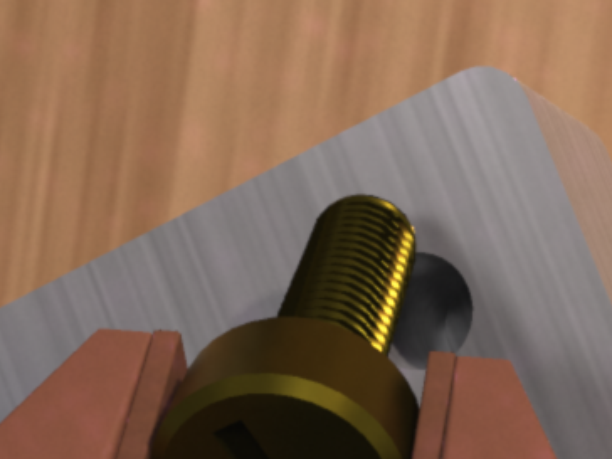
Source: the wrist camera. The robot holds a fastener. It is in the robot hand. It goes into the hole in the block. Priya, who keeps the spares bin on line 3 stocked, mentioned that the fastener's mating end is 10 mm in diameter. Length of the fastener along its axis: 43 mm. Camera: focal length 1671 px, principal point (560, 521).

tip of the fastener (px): (365, 241)
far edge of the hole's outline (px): (364, 298)
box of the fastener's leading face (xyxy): [314, 193, 416, 287]
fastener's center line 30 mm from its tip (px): (309, 402)
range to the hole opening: 16.2 cm
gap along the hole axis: 4.9 mm
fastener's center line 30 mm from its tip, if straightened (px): (214, 199)
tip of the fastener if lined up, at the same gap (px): (398, 307)
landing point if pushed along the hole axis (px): (385, 246)

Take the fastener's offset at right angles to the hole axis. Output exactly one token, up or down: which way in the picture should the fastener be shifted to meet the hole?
down

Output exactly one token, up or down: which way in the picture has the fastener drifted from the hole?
up

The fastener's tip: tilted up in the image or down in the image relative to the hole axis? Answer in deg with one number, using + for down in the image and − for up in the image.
-27

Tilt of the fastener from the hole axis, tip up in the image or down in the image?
up

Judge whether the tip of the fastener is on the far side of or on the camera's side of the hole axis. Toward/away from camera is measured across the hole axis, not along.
far side

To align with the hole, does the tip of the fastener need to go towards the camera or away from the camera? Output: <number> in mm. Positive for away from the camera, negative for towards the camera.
-4.6

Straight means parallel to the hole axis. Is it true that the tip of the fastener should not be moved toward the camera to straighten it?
No

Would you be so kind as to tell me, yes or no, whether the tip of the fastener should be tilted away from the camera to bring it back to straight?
No
